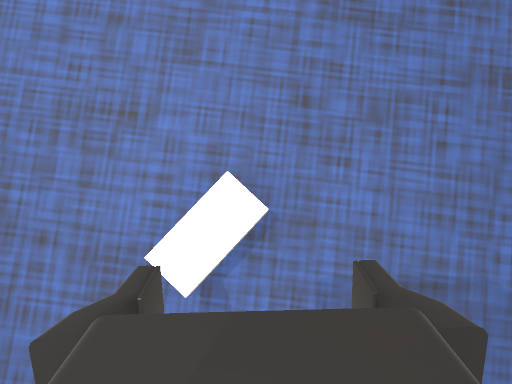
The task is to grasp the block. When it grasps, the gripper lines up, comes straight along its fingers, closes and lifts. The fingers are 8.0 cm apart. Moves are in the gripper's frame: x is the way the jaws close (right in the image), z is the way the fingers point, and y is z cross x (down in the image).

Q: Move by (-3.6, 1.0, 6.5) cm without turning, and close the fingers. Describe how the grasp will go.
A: It's held firmly, and lifts cleanly.

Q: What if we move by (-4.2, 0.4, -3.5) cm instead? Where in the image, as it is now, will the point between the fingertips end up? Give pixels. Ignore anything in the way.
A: (133, 350)

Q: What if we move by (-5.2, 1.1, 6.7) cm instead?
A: (170, 251)

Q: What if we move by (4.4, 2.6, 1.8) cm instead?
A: (348, 313)

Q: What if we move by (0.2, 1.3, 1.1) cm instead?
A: (261, 299)
